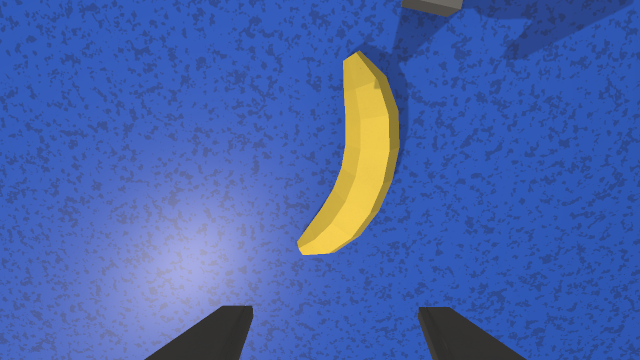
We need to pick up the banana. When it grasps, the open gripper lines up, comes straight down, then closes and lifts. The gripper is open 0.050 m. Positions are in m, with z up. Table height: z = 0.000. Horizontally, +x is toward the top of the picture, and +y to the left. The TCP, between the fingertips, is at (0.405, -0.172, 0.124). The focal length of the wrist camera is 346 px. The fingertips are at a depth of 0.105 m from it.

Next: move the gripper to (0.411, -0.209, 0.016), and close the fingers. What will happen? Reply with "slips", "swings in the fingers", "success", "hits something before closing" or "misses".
hits something before closing

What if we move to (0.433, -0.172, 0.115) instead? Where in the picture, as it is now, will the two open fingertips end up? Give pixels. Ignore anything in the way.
(255, 213) and (417, 212)

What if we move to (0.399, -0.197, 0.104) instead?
(336, 290) and (474, 291)
